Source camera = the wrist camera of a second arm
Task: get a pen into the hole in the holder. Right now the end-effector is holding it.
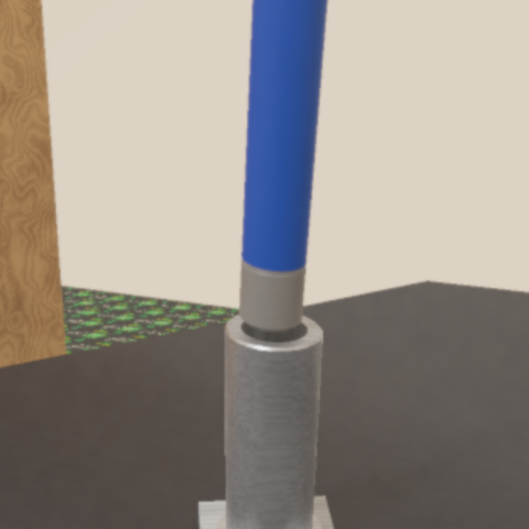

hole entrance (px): (274, 328)
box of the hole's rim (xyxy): [240, 315, 308, 342]
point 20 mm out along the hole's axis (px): (277, 219)

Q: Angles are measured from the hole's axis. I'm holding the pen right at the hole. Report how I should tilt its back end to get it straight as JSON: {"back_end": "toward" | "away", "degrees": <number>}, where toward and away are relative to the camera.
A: {"back_end": "away", "degrees": 2}

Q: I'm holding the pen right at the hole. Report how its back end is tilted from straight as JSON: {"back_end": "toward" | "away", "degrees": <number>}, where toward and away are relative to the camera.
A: {"back_end": "toward", "degrees": 2}

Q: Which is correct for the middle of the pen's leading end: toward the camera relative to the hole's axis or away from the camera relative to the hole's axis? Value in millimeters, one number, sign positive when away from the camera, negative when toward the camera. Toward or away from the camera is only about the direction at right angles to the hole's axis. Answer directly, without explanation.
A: -1.3

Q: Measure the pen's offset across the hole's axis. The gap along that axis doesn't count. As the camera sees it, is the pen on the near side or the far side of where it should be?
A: the near side

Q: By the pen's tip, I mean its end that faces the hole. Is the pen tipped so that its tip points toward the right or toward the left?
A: Its tip points toward the left.

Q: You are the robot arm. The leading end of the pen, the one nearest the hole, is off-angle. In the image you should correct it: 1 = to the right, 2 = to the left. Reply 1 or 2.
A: 1
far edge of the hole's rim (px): (274, 315)
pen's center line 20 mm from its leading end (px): (277, 211)
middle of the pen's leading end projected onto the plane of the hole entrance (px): (270, 331)
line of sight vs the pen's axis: 64°
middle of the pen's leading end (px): (270, 320)
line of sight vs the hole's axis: 66°
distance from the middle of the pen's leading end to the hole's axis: 1.5 mm
